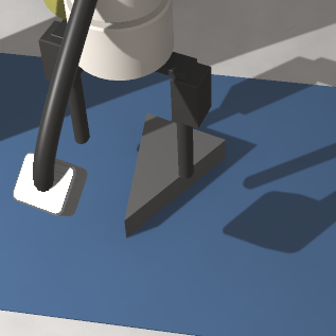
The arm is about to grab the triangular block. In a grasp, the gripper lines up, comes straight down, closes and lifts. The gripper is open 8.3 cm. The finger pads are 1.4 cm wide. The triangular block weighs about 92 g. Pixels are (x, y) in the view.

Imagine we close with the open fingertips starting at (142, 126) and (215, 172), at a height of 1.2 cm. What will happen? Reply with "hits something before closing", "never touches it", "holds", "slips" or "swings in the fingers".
holds
